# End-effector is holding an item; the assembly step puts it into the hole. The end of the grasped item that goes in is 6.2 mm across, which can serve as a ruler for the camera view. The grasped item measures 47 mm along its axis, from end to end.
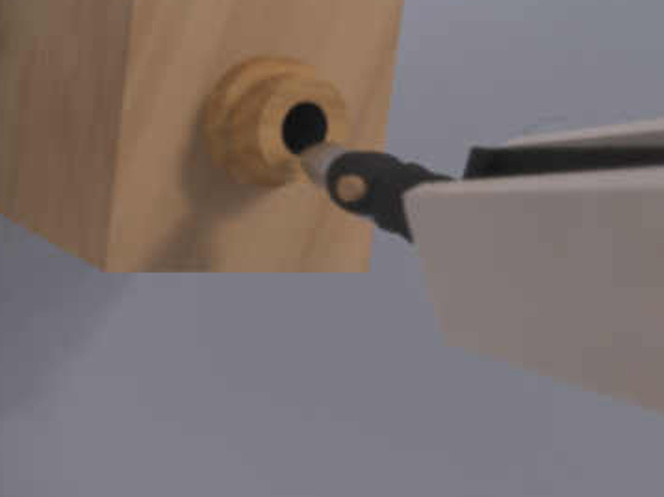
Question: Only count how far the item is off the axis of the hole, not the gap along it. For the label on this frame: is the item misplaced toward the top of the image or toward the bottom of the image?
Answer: Bottom
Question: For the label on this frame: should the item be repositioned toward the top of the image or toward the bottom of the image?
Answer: Top
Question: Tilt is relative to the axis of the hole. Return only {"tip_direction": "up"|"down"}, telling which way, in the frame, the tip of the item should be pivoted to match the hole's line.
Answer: {"tip_direction": "down"}
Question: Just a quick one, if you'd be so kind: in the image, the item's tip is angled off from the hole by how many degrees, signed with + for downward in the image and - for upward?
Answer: -8°
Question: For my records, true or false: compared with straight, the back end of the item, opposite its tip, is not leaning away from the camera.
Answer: False
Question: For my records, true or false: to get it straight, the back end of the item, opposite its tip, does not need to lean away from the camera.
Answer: True
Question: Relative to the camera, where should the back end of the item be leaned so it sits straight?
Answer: Toward the camera
